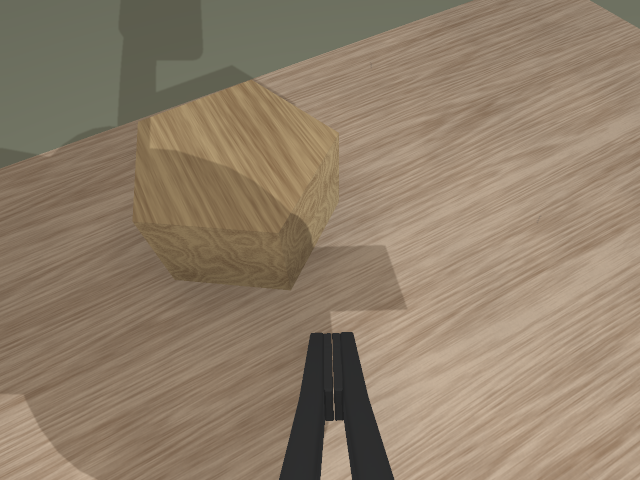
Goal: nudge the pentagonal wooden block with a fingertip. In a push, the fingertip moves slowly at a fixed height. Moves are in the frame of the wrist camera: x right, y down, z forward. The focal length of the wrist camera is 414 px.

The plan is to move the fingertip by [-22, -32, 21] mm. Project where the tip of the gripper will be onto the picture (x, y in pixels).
[272, 245]

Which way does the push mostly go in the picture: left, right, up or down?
up

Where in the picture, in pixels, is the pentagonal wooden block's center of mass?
[239, 188]

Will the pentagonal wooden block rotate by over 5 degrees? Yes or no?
No

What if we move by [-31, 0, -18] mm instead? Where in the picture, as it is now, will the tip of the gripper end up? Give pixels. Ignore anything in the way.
[223, 363]

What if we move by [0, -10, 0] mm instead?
[333, 316]

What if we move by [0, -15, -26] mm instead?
[335, 313]

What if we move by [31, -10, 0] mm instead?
[429, 315]

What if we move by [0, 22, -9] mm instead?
[333, 428]

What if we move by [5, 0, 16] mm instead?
[344, 335]
